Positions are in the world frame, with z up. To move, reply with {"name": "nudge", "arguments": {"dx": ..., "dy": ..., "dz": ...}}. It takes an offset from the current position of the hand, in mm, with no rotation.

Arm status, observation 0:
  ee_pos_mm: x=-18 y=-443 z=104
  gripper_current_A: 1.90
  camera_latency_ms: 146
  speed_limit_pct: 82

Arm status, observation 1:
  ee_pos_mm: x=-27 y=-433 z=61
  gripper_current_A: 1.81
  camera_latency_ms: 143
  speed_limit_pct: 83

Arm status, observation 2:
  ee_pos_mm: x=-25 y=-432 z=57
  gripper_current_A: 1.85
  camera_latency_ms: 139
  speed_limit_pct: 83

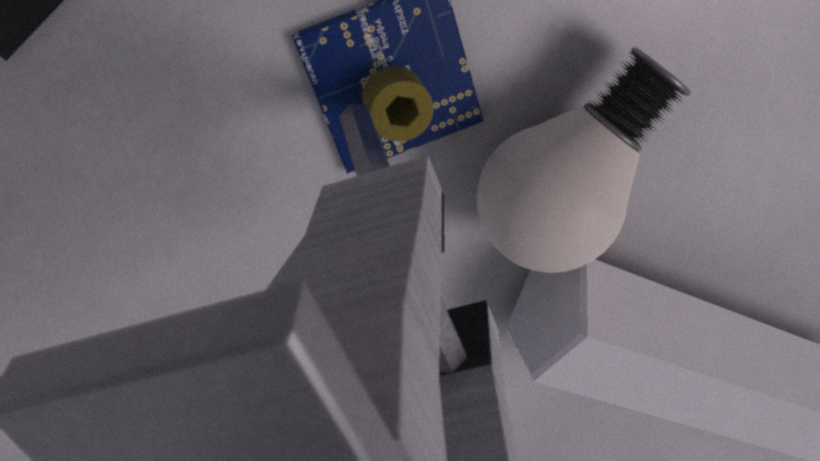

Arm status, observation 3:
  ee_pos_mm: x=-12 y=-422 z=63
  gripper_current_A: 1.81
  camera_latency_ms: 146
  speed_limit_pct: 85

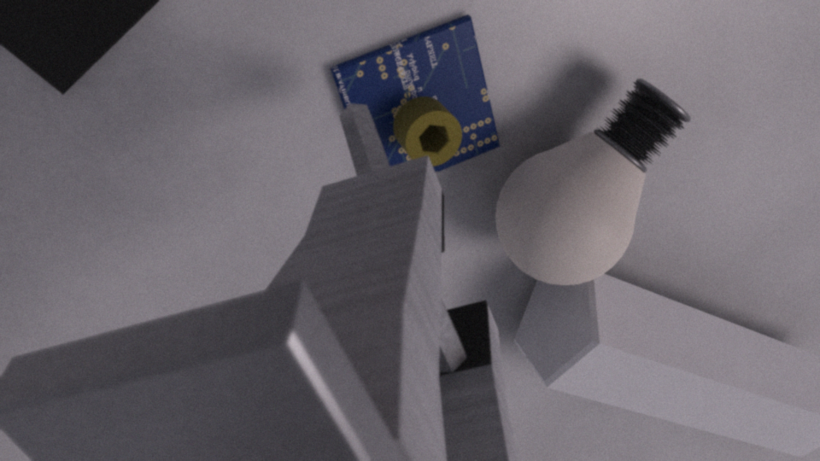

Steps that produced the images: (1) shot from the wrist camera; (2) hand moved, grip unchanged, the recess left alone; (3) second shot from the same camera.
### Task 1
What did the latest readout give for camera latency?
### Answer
146 ms
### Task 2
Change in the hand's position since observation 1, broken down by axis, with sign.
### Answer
x=15 y=11 z=2
